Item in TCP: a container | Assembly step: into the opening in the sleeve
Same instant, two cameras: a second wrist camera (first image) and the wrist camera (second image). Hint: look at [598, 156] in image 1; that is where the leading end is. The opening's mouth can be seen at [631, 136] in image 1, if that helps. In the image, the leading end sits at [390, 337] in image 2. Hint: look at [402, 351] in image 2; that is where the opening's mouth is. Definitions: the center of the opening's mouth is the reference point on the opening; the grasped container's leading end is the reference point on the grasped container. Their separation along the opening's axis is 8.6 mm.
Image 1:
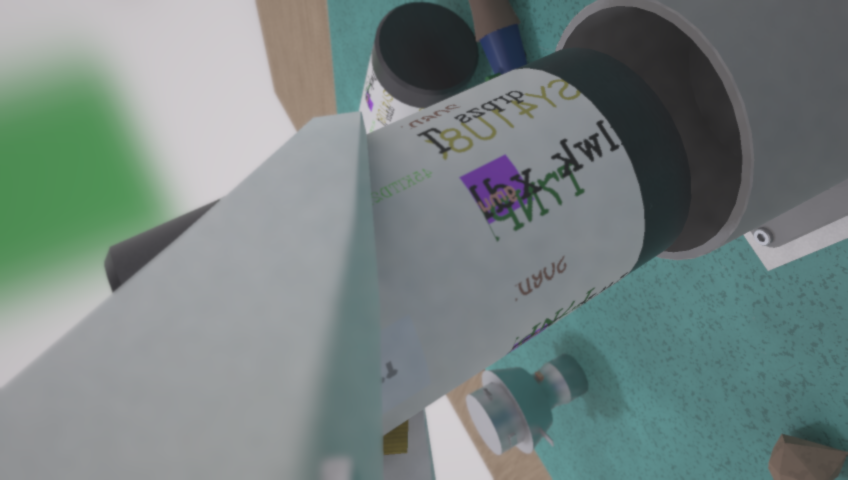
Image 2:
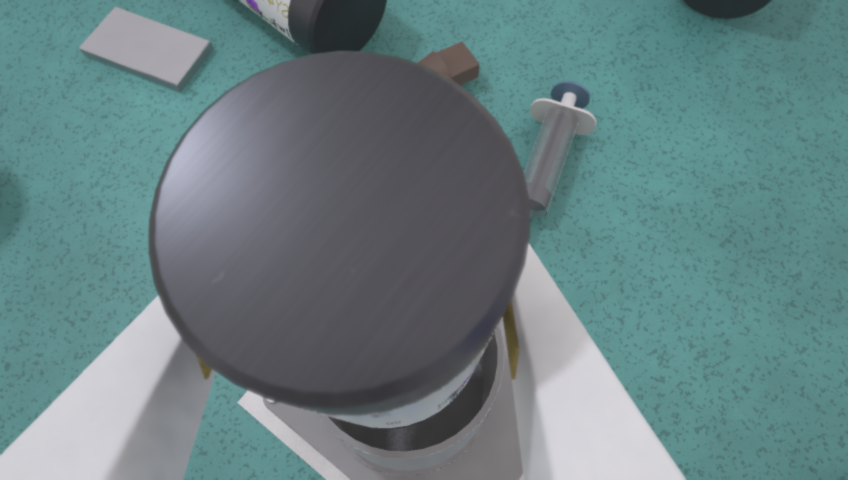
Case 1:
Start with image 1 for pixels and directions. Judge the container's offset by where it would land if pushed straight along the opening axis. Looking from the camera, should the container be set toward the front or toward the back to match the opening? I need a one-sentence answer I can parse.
It should be set toward the front.

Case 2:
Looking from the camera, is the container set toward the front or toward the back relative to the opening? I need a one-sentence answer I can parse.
It is set toward the back.

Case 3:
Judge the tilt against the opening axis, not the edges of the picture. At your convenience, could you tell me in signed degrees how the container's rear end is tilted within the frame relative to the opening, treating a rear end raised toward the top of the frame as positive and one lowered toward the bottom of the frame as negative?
-4°

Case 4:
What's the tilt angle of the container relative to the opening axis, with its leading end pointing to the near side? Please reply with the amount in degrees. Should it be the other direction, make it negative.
-4

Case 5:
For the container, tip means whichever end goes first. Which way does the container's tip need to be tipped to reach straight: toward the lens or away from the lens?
Toward the lens, by 4°.

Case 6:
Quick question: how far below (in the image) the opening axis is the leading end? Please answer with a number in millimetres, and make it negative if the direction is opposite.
1.4
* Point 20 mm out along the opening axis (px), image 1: [571, 162]
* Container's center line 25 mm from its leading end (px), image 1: [528, 194]
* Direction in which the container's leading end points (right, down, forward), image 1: [0.82, -0.44, 0.36]
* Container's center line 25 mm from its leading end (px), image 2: [384, 322]
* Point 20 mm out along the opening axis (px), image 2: [400, 335]
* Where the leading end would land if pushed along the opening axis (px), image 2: [391, 343]
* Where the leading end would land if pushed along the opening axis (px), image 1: [623, 145]
